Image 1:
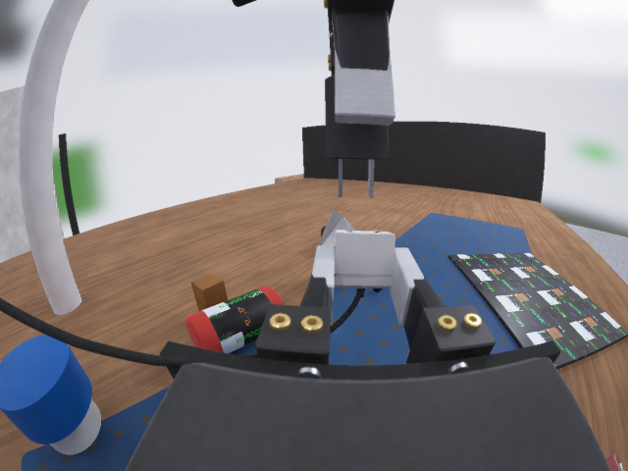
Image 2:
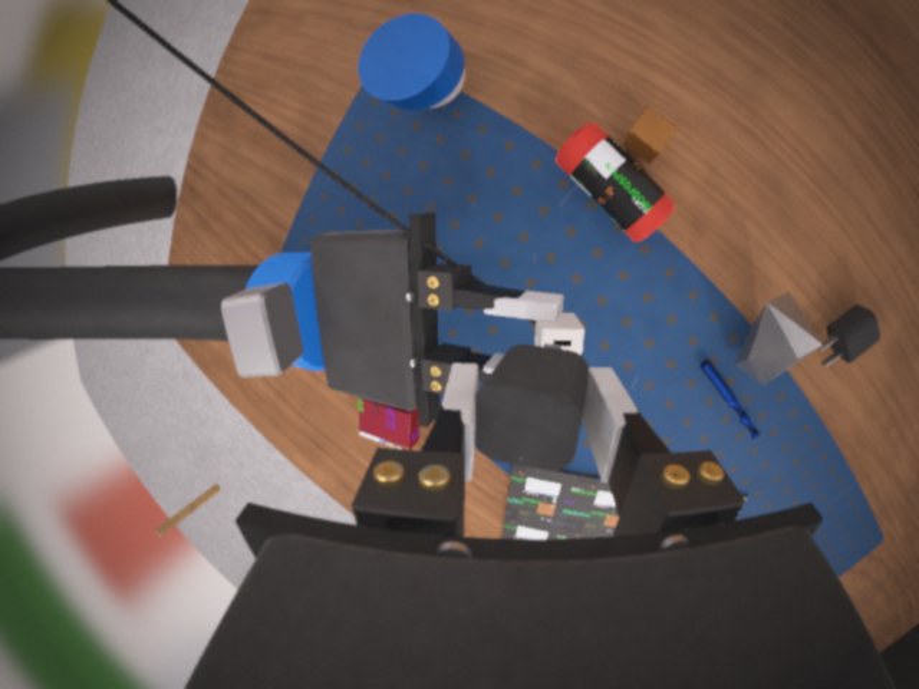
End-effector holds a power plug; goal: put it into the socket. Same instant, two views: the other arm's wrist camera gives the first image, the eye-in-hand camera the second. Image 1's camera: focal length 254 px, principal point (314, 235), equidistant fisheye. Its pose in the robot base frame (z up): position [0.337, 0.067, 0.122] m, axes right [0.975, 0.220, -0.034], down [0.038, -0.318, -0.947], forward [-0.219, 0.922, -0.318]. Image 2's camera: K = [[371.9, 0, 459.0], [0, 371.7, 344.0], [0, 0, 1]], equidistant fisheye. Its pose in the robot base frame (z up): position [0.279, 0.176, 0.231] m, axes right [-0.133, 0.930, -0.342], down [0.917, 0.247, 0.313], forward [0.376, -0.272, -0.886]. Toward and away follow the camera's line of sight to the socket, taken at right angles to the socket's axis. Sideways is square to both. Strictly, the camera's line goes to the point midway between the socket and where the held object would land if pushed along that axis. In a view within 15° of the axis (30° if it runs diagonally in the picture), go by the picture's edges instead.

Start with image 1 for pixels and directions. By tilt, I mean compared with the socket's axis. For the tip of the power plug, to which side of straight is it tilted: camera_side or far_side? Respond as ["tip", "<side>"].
["tip", "far_side"]
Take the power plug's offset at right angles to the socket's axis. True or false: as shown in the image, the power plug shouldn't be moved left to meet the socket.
True
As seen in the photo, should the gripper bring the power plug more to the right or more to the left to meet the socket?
It should bring it more to the right.
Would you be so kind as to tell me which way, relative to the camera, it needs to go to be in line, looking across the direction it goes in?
Away from the camera
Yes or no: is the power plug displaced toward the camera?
Yes
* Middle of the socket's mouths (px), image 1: (363, 231)
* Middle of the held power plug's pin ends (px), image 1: (355, 196)
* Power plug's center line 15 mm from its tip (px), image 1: (355, 161)
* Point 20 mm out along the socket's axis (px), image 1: (364, 187)
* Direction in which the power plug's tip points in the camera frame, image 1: [0.02, 0.94, 0.34]
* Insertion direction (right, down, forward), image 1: [-0.02, 1.00, 0.07]
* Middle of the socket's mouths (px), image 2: (560, 357)
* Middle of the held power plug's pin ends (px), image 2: (551, 362)
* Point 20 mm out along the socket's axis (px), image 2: (569, 379)
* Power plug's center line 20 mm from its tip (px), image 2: (542, 385)
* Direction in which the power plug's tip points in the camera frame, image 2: [0.37, -0.32, 0.87]
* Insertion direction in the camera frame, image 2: [0.09, -0.37, 0.93]
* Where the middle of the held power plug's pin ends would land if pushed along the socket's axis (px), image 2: (546, 346)
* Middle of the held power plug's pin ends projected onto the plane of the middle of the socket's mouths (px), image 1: (354, 232)
